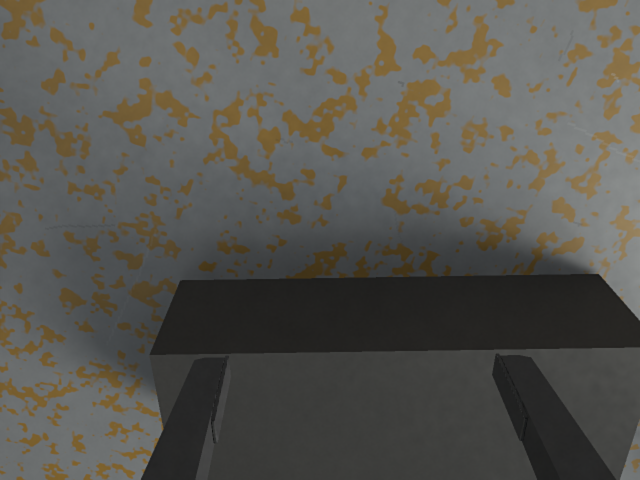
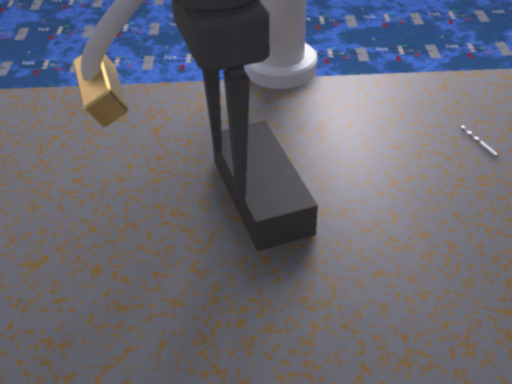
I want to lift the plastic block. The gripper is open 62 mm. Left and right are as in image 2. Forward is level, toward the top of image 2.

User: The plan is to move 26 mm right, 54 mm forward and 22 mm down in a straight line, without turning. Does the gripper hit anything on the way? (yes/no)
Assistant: yes
